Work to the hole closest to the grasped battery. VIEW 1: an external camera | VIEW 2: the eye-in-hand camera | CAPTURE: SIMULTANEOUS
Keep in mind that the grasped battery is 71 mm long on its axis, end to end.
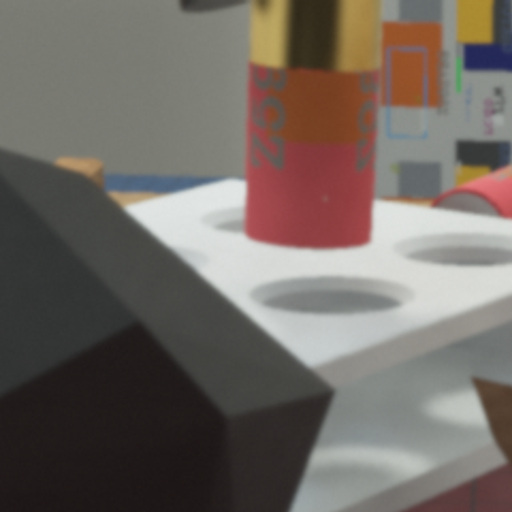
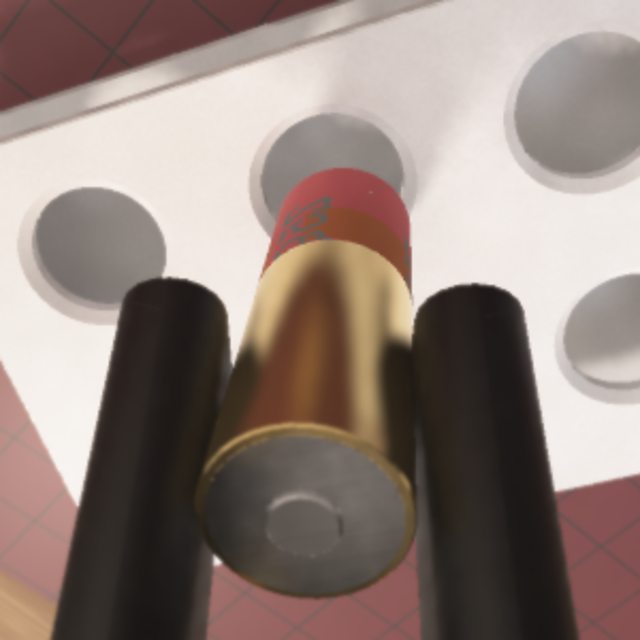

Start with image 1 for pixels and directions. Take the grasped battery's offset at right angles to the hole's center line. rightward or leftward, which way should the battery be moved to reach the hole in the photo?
rightward

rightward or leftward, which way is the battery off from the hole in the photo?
leftward

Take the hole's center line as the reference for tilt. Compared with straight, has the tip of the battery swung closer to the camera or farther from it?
closer

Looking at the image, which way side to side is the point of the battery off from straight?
Left

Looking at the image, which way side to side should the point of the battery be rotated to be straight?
Right

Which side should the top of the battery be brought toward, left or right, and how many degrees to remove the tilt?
Left, 3°

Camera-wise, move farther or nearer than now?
Nearer
